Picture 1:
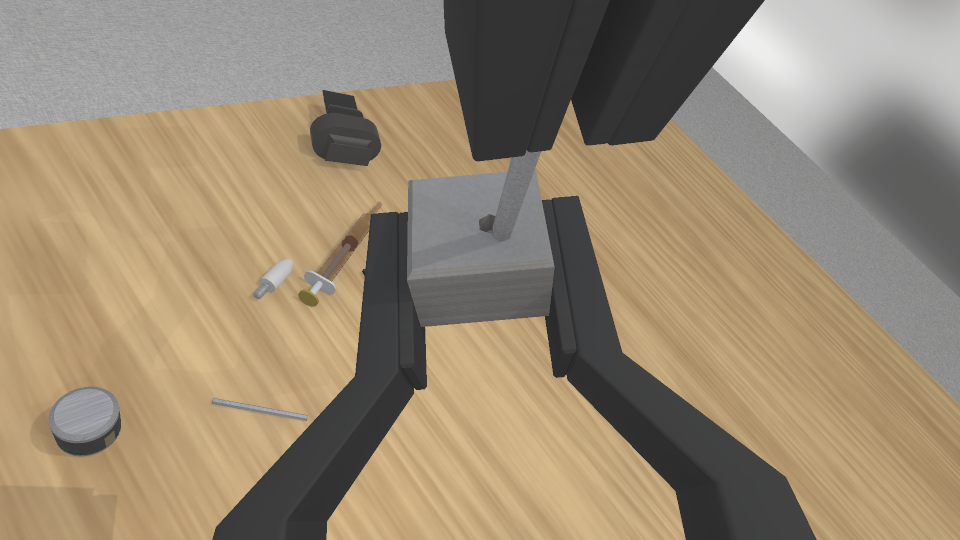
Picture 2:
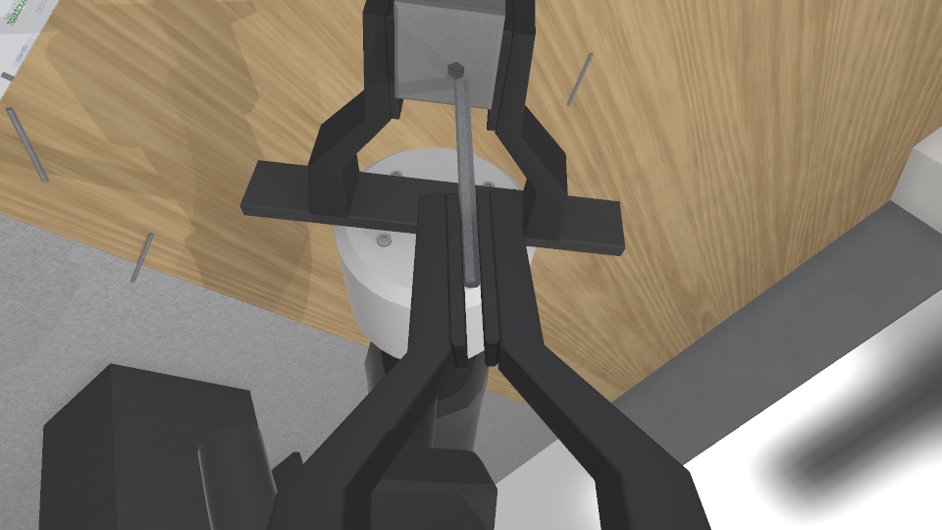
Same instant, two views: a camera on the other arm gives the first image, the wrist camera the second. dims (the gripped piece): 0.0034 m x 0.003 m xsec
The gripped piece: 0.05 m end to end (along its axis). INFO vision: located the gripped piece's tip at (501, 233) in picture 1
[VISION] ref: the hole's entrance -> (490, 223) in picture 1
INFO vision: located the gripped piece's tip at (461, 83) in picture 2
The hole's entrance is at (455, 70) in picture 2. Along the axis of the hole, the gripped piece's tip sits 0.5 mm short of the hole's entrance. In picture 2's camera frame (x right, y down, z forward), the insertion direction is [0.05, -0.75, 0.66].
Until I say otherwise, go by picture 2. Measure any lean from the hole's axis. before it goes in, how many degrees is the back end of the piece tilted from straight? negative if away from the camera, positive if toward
-15°
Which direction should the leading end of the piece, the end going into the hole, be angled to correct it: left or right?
right
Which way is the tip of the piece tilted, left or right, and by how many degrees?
Left, 8 degrees
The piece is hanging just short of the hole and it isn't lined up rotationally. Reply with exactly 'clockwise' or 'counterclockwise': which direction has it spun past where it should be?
clockwise
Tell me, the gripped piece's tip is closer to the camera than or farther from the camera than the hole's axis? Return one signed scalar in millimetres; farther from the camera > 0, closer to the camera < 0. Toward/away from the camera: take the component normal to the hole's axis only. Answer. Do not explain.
+2.5
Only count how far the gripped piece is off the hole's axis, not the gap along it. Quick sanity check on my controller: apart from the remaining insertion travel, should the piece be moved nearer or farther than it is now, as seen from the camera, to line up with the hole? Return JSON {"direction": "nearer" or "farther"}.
{"direction": "nearer"}
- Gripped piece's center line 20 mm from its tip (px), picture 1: (522, 166)
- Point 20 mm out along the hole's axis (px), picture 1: (485, 126)
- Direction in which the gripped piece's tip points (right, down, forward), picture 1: [-0.09, 0.35, 0.93]
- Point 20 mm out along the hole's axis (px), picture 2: (448, 119)
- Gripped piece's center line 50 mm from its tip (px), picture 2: (471, 284)
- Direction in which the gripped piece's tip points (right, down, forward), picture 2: [-0.05, -0.90, 0.43]
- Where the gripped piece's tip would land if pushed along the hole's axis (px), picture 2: (461, 82)
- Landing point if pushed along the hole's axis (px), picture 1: (501, 235)
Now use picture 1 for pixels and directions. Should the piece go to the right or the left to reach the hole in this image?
The left
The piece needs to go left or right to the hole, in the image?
Left
